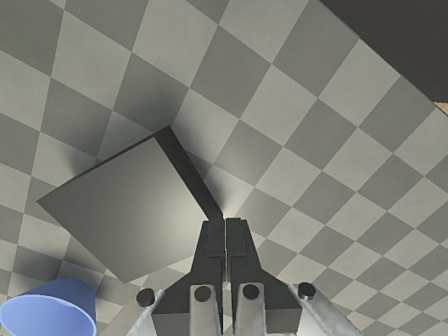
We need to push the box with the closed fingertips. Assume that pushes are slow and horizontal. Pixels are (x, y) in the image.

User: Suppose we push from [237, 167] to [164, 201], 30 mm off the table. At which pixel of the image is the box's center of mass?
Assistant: [145, 208]

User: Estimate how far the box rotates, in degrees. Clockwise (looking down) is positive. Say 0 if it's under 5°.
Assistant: 0
